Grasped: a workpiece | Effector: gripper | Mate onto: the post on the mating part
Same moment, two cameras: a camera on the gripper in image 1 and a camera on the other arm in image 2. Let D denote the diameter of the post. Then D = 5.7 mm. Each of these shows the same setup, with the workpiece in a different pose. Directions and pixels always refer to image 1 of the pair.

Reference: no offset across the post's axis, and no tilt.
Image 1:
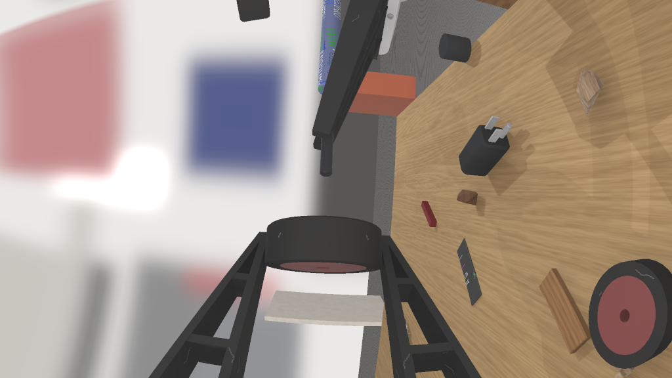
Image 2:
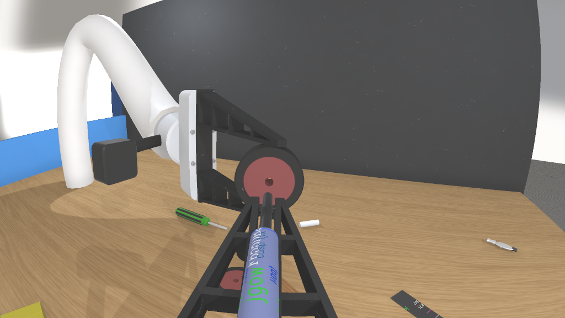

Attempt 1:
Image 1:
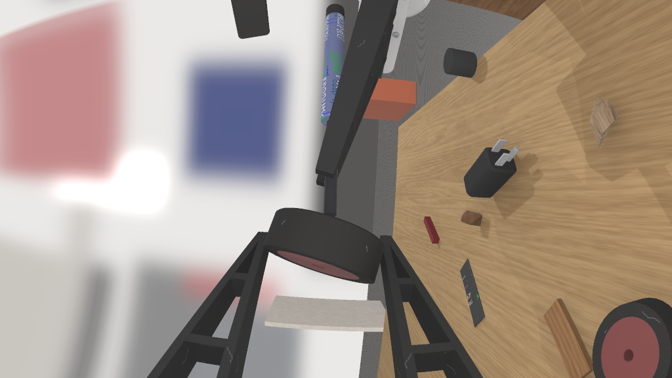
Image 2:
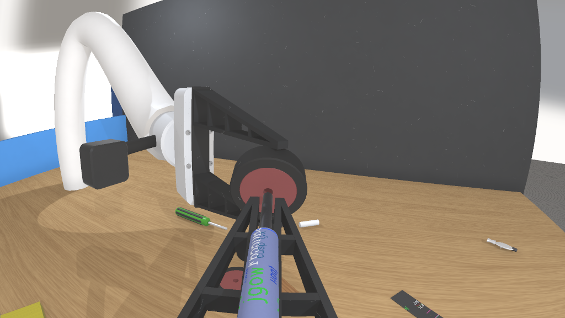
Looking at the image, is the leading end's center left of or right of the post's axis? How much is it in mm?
0.0 mm
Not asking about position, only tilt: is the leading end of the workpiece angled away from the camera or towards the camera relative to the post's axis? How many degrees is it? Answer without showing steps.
0°

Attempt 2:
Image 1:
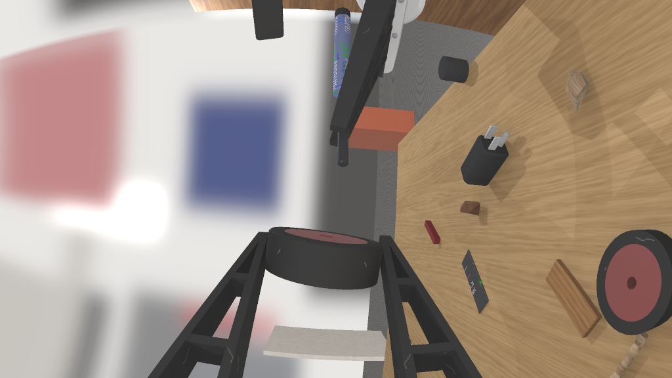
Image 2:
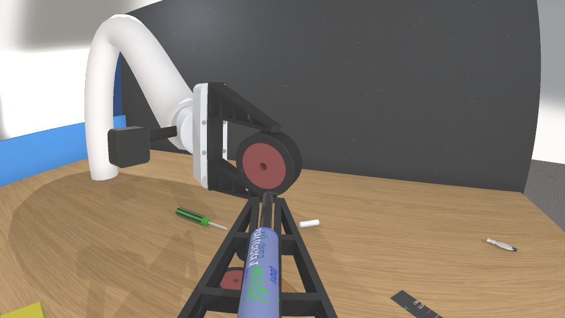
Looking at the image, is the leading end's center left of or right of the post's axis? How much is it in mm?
left, 6.9 mm
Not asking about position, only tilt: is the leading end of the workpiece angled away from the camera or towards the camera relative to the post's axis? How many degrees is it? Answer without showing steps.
towards, 25°

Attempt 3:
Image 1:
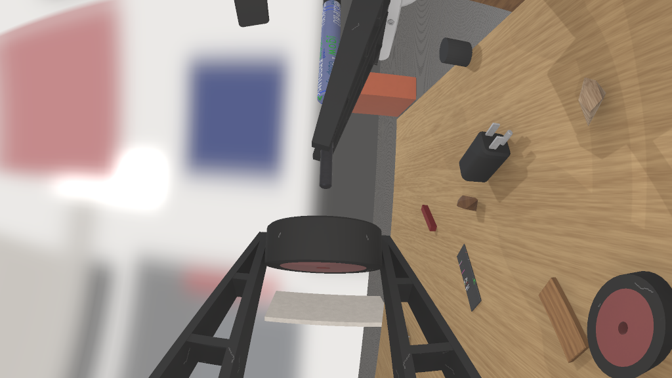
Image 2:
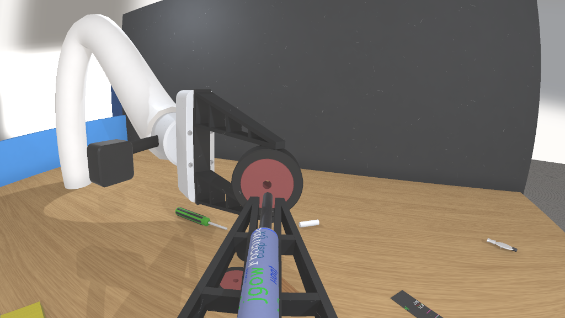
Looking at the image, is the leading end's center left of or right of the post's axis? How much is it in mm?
0.0 mm
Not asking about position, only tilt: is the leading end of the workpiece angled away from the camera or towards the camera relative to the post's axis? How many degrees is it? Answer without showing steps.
0°
